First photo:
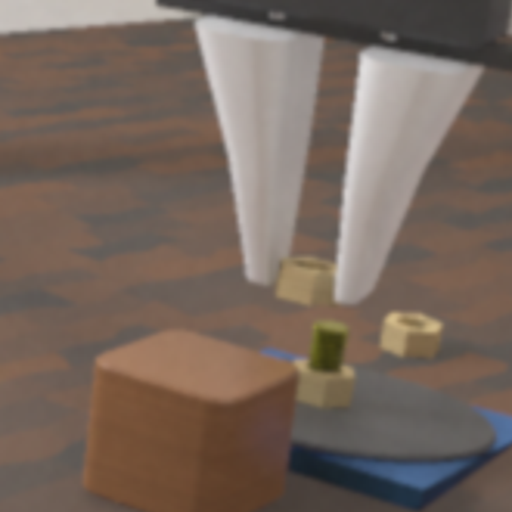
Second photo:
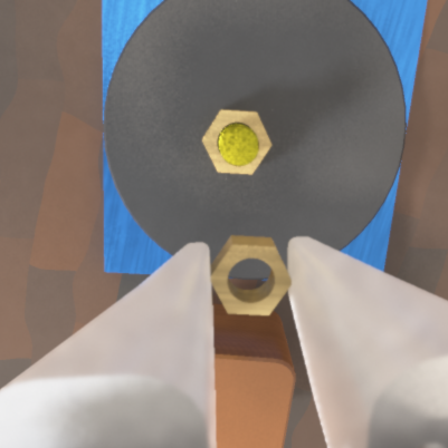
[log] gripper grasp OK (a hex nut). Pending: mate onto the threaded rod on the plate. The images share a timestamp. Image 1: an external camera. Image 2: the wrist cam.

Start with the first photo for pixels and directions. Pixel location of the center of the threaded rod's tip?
x=332, y=325
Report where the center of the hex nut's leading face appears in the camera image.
x=307, y=298
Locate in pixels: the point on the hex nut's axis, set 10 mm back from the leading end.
x=312, y=266
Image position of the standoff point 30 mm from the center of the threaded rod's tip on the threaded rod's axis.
x=348, y=234
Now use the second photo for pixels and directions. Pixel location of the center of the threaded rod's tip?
x=239, y=146
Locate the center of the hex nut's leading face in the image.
x=248, y=269
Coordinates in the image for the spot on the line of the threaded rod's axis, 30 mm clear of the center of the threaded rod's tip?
x=245, y=156
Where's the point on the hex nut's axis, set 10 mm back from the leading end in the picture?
x=251, y=280
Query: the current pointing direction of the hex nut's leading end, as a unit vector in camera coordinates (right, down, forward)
[-0.03, -0.30, 0.95]
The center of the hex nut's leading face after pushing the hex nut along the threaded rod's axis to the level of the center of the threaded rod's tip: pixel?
x=245, y=254
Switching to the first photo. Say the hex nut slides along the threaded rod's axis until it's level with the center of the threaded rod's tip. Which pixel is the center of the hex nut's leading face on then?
x=299, y=343
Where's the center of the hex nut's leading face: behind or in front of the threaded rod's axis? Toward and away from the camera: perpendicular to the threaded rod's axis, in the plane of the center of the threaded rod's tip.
In front
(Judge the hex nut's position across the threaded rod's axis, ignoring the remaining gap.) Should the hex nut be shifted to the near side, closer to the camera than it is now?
No
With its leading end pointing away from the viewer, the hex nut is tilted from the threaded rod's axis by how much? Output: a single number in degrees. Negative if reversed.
0
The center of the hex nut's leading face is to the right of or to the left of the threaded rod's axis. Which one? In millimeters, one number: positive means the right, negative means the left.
-9.1
